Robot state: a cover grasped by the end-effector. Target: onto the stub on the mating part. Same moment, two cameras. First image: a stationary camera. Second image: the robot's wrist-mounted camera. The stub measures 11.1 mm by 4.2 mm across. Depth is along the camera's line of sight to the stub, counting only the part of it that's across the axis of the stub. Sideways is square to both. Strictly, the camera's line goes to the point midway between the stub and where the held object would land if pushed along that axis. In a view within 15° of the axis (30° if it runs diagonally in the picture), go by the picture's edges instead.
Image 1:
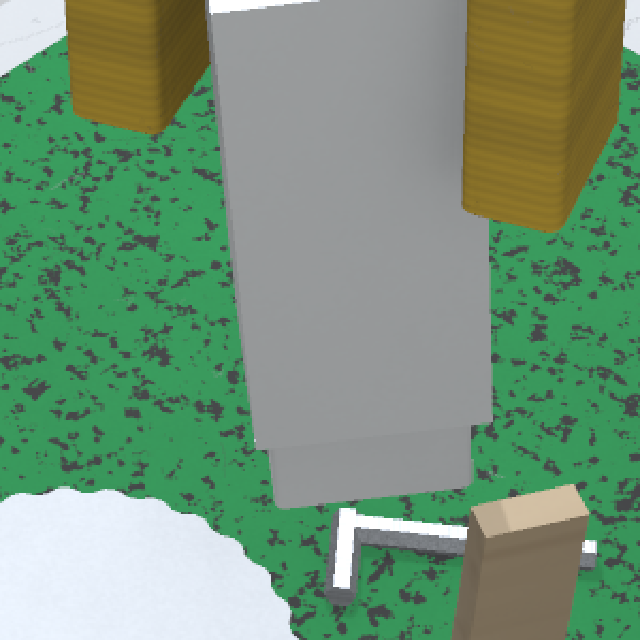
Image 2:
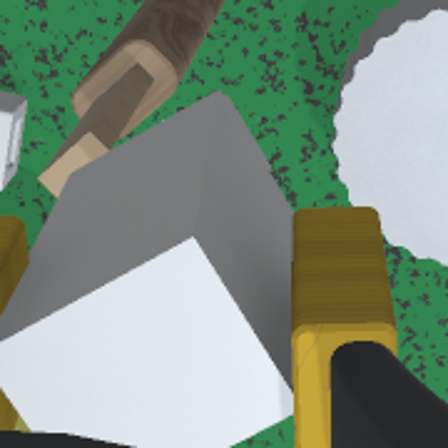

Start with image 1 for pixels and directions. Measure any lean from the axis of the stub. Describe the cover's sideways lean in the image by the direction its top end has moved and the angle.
Left, 7°
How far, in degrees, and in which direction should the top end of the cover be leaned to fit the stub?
7° to the right
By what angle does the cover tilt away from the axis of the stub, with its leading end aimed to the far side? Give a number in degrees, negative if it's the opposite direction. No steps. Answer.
3
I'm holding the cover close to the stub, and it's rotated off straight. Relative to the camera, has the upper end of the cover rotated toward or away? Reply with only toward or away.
toward
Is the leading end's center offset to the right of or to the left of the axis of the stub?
left
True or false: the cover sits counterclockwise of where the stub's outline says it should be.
False.
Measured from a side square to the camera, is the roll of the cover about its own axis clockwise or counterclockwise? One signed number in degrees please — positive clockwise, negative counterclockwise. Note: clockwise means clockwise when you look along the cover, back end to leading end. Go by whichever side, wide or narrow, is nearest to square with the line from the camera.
-5
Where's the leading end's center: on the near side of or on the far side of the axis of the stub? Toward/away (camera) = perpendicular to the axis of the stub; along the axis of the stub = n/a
far side
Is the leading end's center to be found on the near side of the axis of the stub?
no
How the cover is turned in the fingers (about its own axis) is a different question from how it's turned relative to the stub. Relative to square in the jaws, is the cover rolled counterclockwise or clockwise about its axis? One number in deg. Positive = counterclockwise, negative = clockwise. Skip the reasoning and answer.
28
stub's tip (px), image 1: [530, 510]
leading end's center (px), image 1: [366, 451]
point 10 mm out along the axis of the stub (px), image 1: [541, 442]
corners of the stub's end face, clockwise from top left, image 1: [470, 506], [573, 483], [590, 514], [486, 537]
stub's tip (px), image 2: [73, 165]
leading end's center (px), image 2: [189, 163]
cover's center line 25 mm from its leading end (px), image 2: [176, 222]
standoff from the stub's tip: 1 mm
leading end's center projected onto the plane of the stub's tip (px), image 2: [191, 160]
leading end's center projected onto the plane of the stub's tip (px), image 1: [365, 460]
